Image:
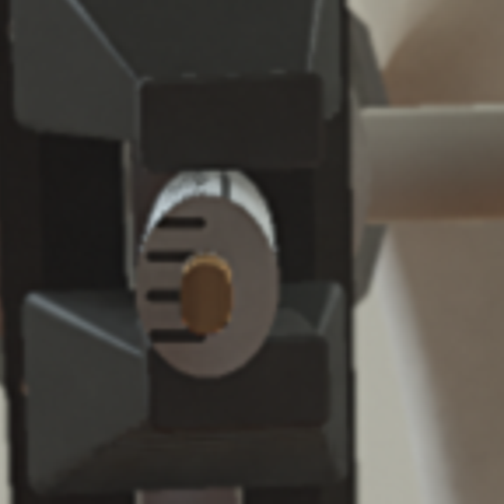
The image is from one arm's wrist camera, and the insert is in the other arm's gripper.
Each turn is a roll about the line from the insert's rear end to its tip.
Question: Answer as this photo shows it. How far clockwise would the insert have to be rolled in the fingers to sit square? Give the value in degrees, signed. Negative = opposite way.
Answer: -1
